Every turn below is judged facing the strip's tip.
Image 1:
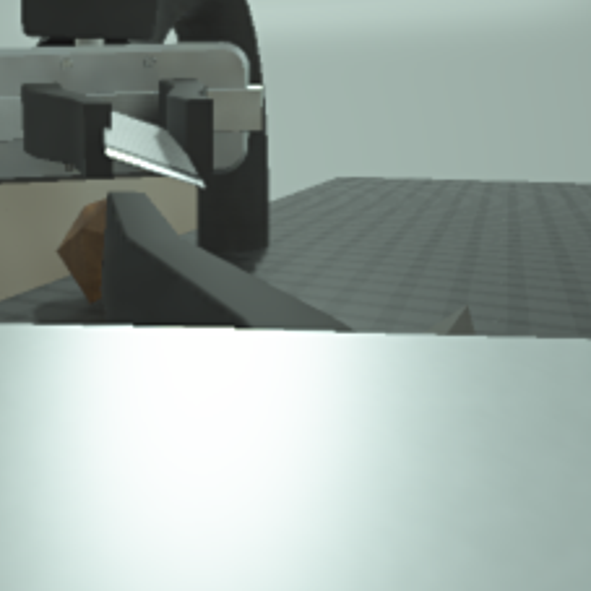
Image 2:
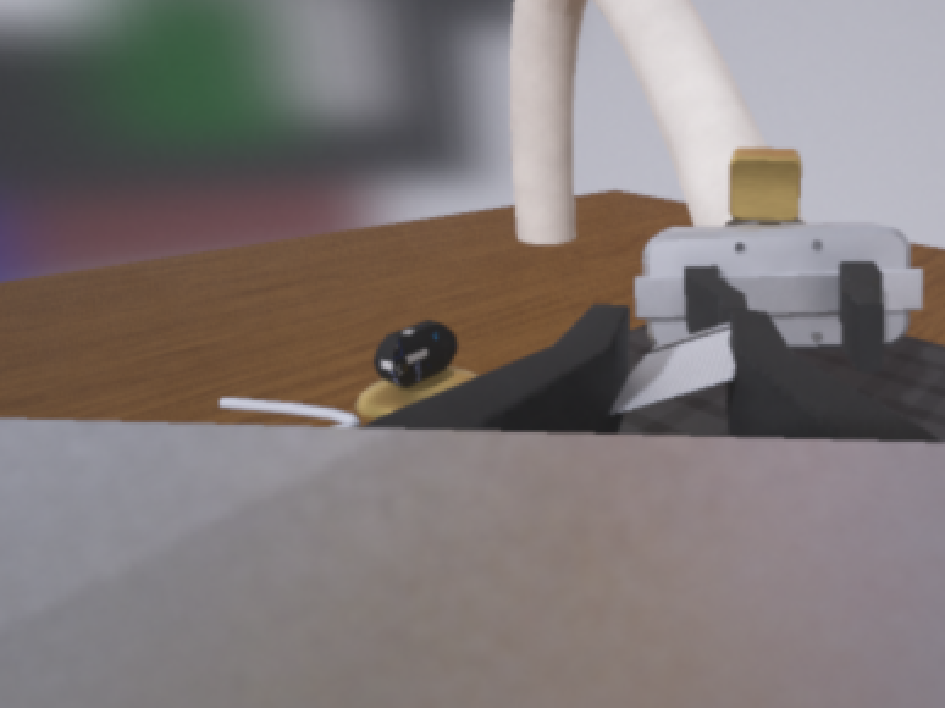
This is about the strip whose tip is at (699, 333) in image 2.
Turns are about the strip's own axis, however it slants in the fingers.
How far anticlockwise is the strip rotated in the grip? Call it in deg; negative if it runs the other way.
-20
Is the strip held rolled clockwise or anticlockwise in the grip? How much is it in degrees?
20° clockwise
